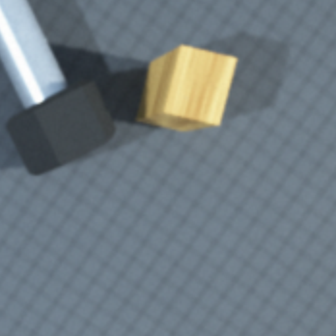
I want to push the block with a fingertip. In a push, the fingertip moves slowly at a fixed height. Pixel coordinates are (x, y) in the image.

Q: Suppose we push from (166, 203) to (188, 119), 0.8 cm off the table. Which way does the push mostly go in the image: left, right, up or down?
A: up

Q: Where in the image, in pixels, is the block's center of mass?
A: (182, 91)

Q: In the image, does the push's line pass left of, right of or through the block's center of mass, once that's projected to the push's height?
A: Right of it

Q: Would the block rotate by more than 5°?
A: Yes.
